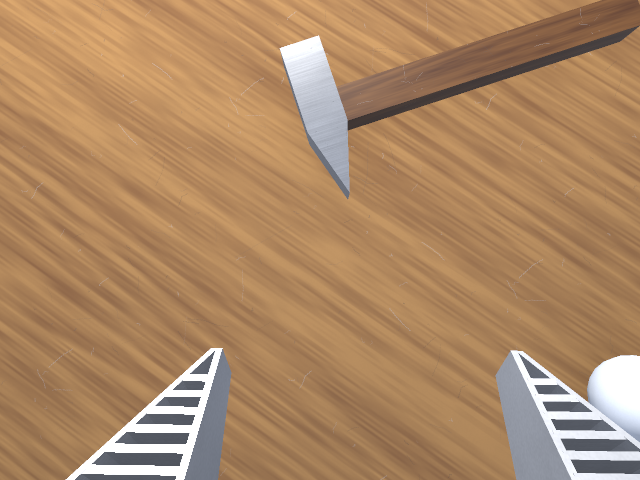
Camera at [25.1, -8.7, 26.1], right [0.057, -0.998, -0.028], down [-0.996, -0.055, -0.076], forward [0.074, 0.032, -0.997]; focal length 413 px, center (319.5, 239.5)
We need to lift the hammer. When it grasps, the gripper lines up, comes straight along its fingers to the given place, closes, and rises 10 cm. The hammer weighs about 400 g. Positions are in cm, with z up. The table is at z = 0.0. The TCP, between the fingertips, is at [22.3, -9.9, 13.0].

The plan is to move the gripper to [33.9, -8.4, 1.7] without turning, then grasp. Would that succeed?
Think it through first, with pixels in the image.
Open fingertips: [264, 125] and [405, 124]
Their height above the table: 1.7 cm
Way in: clear.
The fingers overlap it by 2.1 cm from their tips.
Width at the pads: 2.7 cm
Once gripped, the pads press on it about 5° from head-on.
Weight: about 400 g
Center of mass: [338, 103]
The pads can hold that.
Answer: Yes.

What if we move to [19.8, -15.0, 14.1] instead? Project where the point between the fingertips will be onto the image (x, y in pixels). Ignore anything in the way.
[550, 476]

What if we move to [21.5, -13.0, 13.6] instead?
[473, 402]

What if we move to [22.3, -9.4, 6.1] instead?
[343, 329]

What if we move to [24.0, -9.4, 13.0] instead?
[350, 306]

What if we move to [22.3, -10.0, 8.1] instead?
[357, 337]

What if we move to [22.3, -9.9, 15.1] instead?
[370, 380]

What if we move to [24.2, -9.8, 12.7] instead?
[362, 300]

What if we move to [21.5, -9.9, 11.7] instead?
[359, 377]
